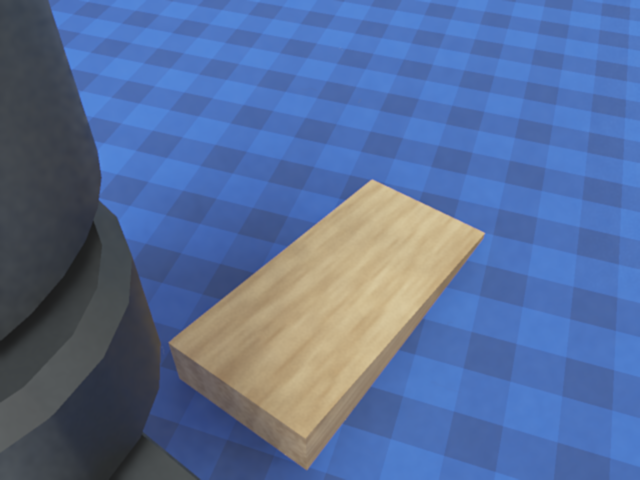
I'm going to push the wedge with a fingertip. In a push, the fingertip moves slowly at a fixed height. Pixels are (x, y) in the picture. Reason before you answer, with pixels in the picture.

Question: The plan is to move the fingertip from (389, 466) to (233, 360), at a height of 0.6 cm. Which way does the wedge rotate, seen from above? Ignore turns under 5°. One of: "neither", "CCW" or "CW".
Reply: Center of mass: (321, 316)
Looking along the push, its line passes 2.9 cm left of the center of mass.
Pushing on the left turns it clockwise.
Answer: CW
